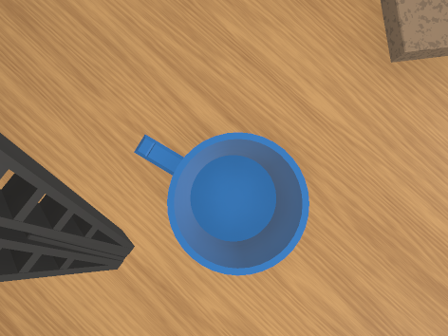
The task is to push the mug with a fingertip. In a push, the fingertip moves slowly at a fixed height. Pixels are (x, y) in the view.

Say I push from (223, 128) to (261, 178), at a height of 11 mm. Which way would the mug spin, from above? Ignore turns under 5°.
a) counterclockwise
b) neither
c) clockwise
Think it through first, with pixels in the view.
In the view, it goes mostly down.
The center of mass is at (226, 194).
The push's line passes right of the center of mass.
Pushing down, right of the center of mass, turns it clockwise.
Answer: c
